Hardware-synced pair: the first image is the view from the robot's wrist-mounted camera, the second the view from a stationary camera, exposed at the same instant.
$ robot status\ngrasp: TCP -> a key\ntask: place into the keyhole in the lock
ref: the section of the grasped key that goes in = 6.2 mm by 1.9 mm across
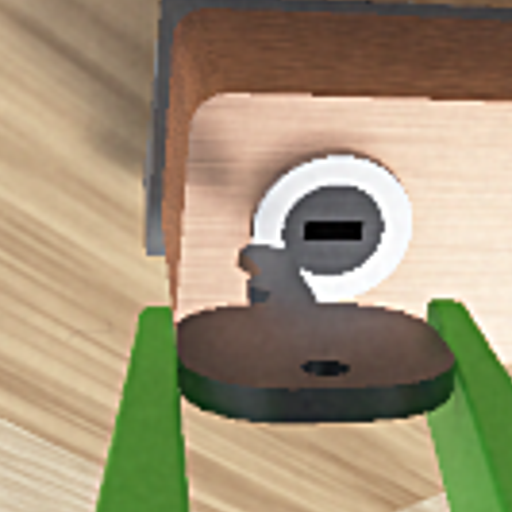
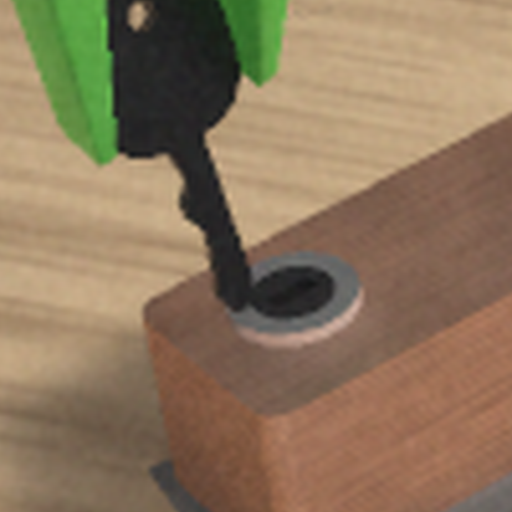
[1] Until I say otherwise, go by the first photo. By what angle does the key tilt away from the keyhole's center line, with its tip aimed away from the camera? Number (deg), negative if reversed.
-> 15

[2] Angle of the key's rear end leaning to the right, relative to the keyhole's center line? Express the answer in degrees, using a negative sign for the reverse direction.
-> 5
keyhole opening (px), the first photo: (333, 230)
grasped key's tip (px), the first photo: (256, 252)
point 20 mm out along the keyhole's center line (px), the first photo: (366, 325)
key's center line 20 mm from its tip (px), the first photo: (282, 301)
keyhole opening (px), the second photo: (292, 292)
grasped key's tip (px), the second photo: (239, 309)
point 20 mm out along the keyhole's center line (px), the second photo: (270, 172)
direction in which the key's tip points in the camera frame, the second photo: [0.31, 0.93, 0.22]
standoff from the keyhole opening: 2.7 mm
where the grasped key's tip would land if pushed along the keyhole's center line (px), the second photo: (242, 325)
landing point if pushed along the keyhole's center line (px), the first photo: (254, 240)

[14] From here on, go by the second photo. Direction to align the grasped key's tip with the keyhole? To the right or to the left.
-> right

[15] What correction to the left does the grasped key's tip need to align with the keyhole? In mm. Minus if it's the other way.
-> -7.5
